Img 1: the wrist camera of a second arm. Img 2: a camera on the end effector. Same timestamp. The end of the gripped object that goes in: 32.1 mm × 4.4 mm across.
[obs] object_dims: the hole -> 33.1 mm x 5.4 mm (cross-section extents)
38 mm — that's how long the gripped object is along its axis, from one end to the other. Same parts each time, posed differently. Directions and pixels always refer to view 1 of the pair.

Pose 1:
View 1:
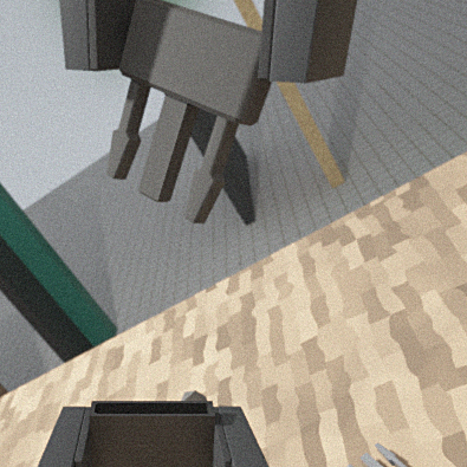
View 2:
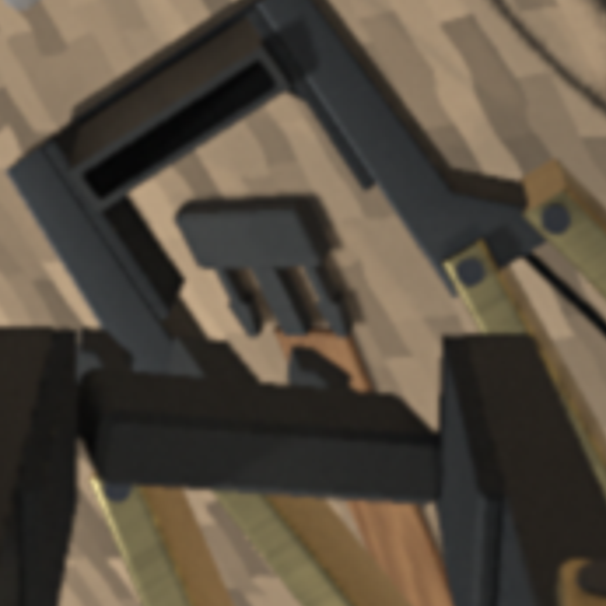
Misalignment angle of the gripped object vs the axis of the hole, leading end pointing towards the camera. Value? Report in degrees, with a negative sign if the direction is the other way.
0
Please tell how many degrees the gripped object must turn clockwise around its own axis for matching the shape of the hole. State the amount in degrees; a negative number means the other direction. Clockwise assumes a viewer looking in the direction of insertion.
-44
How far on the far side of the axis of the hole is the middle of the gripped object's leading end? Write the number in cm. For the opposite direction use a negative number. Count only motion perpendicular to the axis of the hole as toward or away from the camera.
-0.85
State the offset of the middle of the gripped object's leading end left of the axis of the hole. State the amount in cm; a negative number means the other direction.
0.00
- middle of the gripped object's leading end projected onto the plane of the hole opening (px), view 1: (152, 425)
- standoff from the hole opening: 6.34 cm

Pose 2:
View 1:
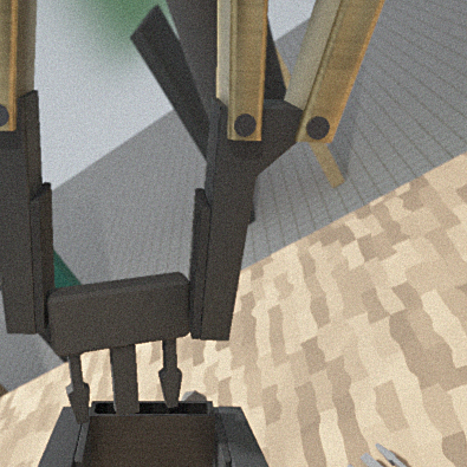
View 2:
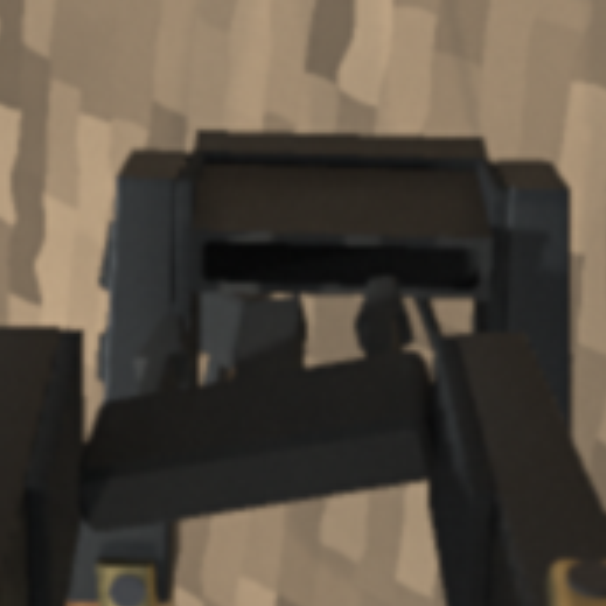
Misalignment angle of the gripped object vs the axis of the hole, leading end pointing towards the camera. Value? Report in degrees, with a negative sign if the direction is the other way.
-1
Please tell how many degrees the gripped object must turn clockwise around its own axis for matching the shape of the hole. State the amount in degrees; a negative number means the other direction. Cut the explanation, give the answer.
14
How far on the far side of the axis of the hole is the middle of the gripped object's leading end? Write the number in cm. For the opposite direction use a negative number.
-0.51
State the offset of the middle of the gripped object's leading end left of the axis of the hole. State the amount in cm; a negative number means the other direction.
0.72
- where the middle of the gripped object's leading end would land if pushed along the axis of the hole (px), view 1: (126, 418)
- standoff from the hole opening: 0.27 cm

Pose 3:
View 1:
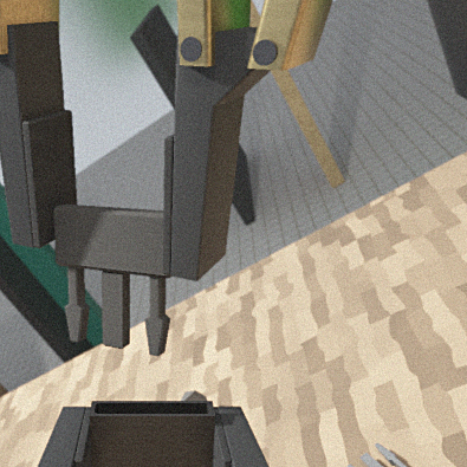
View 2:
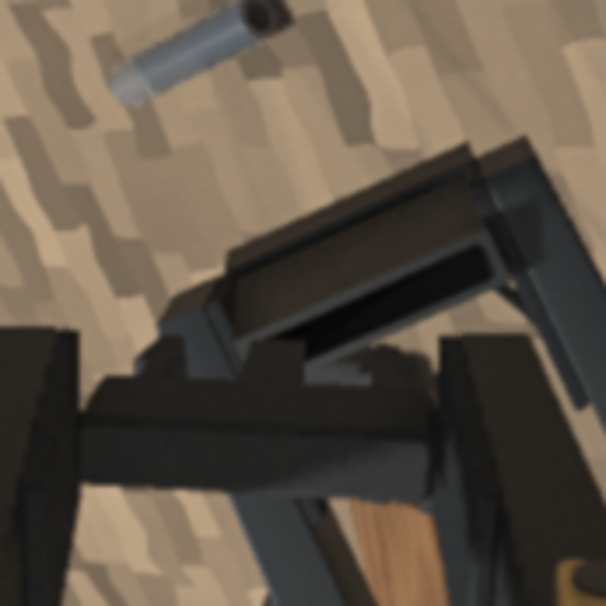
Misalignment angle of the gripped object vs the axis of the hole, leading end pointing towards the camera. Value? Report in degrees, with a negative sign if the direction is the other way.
9
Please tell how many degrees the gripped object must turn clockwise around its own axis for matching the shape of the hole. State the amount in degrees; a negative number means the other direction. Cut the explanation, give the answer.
-27
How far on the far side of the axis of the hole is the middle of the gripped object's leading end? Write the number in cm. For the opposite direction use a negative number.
0.64
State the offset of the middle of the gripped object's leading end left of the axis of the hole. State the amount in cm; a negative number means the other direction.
1.00
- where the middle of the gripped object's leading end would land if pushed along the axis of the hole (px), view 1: (117, 396)
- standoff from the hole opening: 1.72 cm

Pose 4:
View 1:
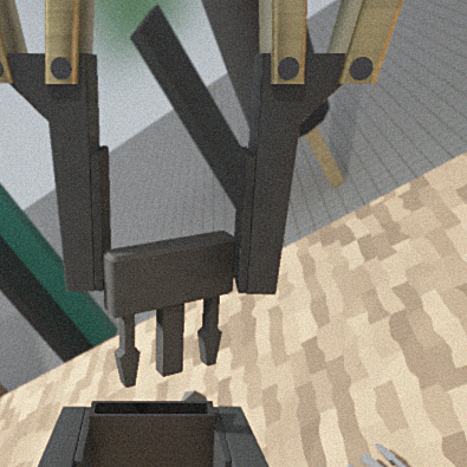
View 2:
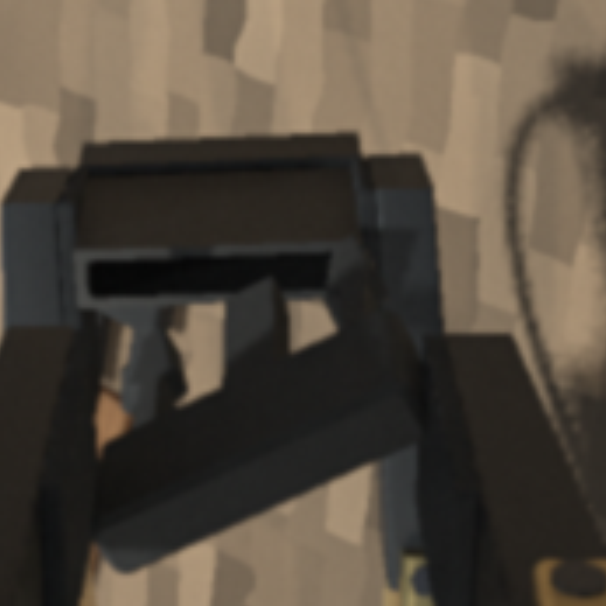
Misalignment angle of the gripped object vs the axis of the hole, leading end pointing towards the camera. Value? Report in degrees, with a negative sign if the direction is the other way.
-1
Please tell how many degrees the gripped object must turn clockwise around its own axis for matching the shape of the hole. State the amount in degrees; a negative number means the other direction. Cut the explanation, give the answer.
26
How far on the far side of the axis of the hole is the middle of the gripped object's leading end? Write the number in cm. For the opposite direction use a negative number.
0.20
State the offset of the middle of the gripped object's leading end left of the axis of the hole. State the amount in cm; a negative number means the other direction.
-0.47
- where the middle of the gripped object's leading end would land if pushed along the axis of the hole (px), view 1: (168, 404)
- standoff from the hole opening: 1.10 cm

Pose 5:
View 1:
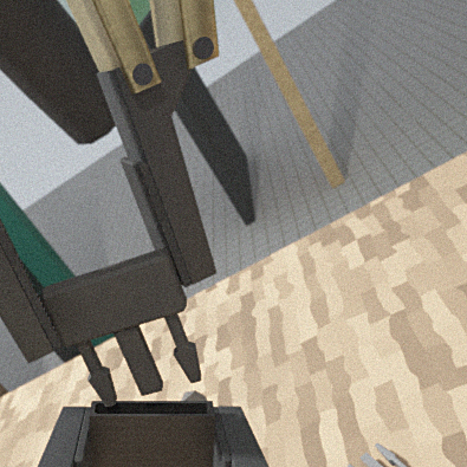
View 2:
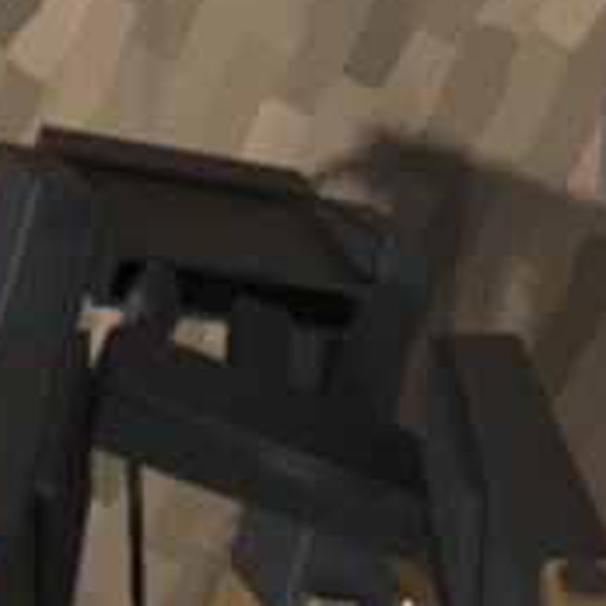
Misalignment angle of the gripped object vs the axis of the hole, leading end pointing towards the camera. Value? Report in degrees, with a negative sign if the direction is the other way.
0
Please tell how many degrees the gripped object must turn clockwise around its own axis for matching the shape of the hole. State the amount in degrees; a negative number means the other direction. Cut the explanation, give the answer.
-4
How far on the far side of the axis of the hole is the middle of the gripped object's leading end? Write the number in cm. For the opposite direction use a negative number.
0.04
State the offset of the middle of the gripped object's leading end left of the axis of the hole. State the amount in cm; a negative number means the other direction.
-0.02
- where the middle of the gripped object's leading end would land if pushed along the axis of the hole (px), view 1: (152, 407)
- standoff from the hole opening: 0.59 cm
